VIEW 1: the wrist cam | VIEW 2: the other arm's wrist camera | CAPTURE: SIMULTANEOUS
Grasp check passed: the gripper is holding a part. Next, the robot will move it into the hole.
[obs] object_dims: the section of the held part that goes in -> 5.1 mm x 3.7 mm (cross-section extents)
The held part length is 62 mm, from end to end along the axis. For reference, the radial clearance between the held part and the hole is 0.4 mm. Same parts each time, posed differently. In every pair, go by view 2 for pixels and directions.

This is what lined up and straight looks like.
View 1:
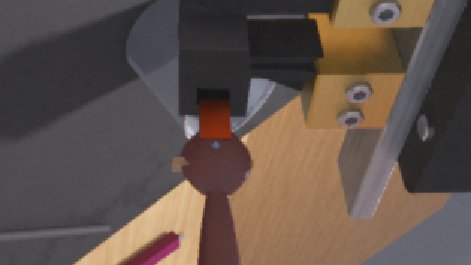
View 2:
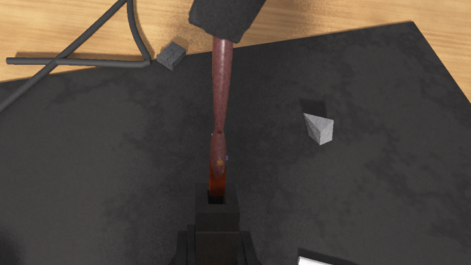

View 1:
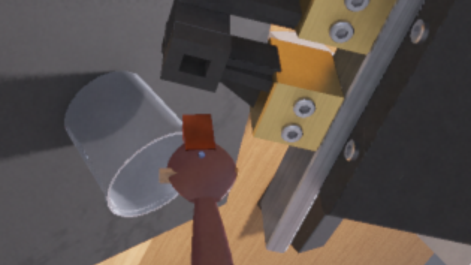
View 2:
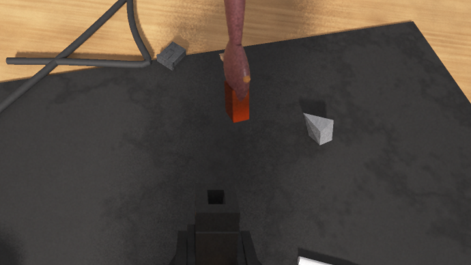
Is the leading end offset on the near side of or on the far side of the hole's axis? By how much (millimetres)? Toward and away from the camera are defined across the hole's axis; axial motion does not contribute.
1 mm to the far side
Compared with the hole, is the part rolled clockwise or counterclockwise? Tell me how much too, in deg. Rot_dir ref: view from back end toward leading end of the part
14 deg counterclockwise
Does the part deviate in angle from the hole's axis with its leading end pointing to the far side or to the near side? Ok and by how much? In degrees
9 deg to the far side
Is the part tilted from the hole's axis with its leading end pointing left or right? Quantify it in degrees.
5 deg right
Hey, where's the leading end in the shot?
(237, 115)

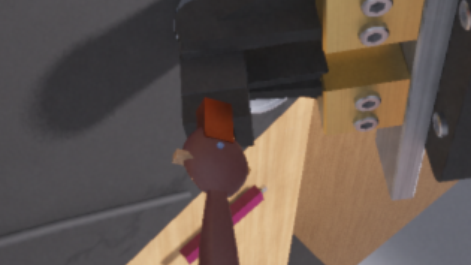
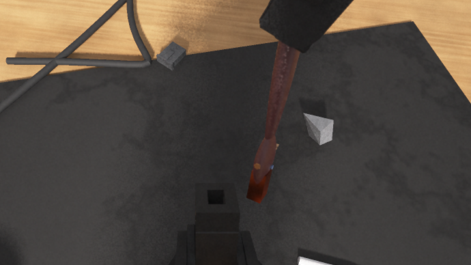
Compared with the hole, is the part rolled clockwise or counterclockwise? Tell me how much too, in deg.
31 deg clockwise
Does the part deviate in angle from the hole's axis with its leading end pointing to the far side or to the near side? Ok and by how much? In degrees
2 deg to the near side
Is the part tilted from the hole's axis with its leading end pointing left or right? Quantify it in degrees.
5 deg left
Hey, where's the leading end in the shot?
(256, 196)

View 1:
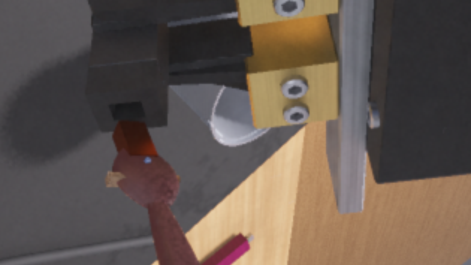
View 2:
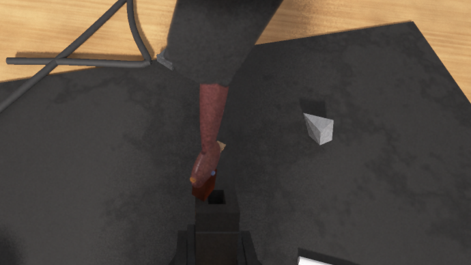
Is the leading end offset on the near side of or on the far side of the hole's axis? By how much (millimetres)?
0 mm
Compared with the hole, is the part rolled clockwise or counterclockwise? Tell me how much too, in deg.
34 deg clockwise
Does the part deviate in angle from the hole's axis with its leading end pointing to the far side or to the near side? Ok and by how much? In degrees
19 deg to the far side
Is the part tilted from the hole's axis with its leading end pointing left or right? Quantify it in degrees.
3 deg left
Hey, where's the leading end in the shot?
(203, 191)

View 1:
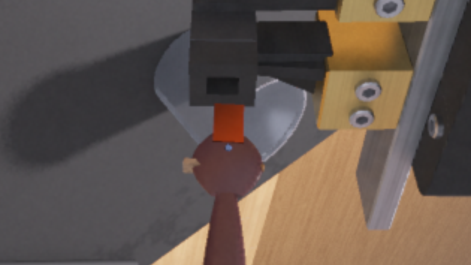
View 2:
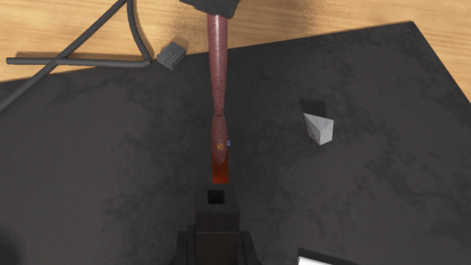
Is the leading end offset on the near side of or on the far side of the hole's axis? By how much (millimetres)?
1 mm to the near side
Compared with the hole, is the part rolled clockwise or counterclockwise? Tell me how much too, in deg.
2 deg clockwise
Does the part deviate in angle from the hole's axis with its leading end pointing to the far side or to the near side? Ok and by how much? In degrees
1 deg to the near side
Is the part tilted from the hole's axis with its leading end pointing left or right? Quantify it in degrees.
3 deg right
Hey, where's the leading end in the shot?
(220, 177)

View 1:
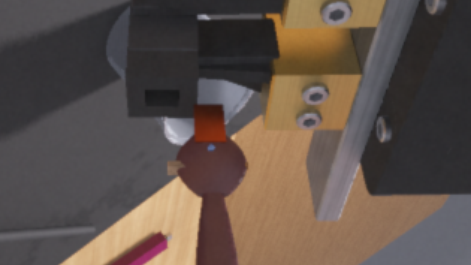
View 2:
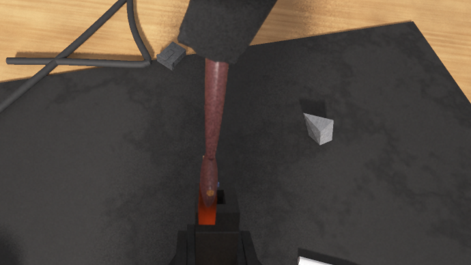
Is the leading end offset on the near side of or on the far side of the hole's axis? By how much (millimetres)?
8 mm to the near side
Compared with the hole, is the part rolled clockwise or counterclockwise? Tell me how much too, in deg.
0 deg
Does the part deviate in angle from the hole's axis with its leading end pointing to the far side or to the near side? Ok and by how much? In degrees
1 deg to the far side
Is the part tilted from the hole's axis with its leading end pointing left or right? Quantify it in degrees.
2 deg left
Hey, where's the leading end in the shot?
(206, 217)
